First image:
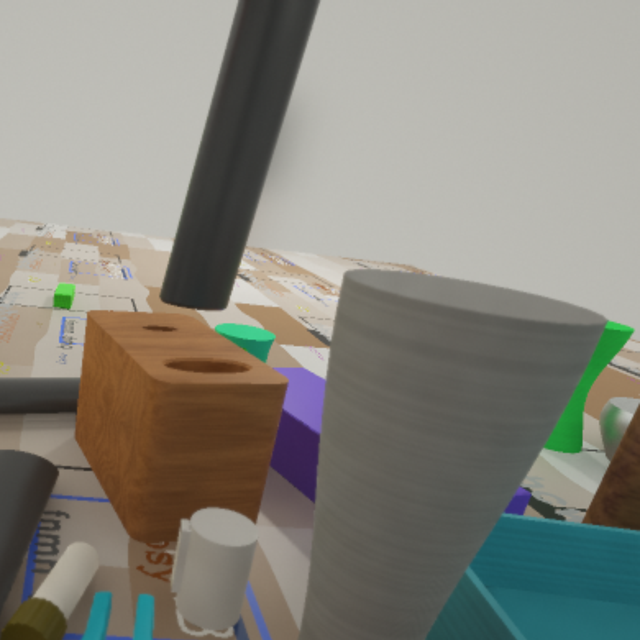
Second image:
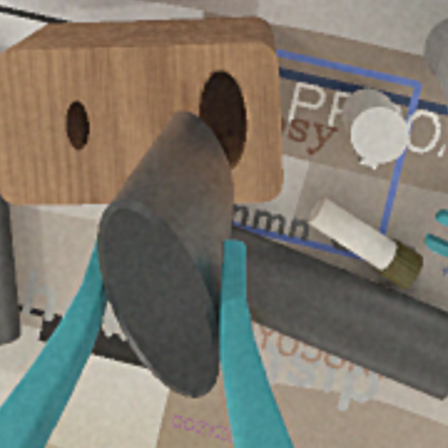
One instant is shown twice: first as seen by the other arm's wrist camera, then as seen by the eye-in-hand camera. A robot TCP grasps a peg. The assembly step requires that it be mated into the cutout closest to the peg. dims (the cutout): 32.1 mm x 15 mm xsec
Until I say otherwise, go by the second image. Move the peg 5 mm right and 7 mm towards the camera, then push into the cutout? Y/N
No. Swing the peg's rear end 7.3 deg away from the camera, pivoting on its tip. Roll it 23.2 deg clockwise, as seen from its rear end. Then make that move, and slide it straight in.
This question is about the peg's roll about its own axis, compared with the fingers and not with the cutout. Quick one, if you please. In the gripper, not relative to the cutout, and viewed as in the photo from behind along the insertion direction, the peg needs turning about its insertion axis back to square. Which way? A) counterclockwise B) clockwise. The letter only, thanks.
B
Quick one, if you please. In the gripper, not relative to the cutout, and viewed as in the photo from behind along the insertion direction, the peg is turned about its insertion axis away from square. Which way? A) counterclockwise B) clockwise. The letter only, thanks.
A
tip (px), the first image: (193, 305)
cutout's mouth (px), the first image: (207, 365)
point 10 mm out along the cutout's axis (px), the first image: (212, 337)
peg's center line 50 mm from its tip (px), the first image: (236, 153)
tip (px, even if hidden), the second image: (200, 161)
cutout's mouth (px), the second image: (222, 122)
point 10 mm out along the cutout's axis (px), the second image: (221, 131)
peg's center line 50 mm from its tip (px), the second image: (189, 199)
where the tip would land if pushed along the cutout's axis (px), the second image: (204, 142)
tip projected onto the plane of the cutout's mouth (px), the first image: (184, 359)
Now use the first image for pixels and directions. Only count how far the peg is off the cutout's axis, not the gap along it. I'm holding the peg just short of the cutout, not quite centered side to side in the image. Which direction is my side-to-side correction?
Rightward.
